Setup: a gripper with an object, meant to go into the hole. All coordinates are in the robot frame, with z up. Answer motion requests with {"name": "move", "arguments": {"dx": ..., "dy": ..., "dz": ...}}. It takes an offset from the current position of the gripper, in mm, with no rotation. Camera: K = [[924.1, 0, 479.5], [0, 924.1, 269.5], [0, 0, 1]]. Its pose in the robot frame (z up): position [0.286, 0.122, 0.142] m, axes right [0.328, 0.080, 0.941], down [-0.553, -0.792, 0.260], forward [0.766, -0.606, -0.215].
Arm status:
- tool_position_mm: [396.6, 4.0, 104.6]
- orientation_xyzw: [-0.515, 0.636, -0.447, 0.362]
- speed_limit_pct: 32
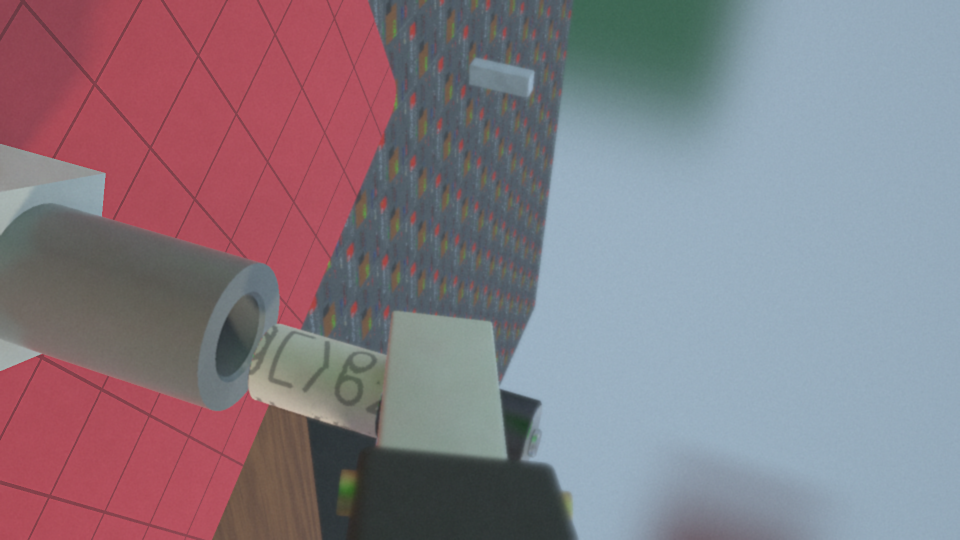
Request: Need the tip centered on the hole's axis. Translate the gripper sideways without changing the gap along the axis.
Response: {"name": "move", "arguments": {"dx": 4.5, "dy": -0.7, "dz": 0.0}}
